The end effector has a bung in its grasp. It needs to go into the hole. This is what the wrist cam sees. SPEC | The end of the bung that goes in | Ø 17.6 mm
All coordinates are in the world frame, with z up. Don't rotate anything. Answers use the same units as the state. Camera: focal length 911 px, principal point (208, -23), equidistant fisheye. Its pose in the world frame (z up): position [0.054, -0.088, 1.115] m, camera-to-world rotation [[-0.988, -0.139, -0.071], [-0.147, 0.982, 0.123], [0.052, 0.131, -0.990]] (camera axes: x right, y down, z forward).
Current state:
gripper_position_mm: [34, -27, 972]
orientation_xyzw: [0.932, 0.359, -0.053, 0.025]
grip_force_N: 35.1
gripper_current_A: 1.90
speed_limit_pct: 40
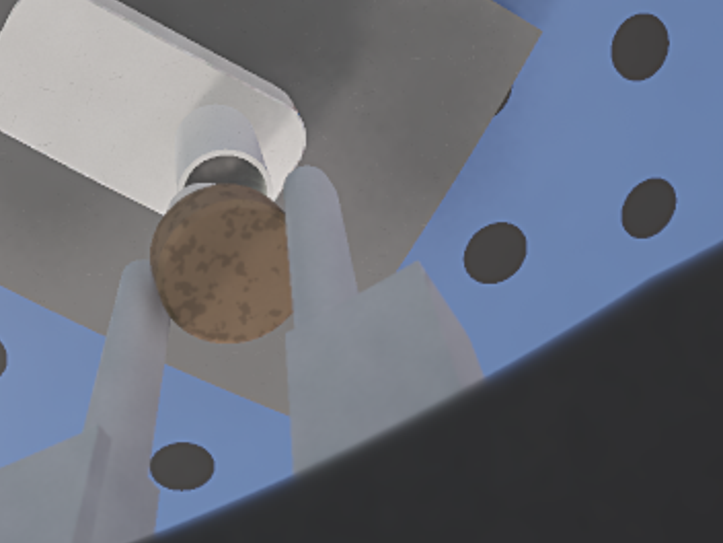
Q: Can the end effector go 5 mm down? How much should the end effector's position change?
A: [0, 0, -5]

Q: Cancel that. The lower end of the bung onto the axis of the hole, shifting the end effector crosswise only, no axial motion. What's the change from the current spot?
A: [-7, 4, 0]
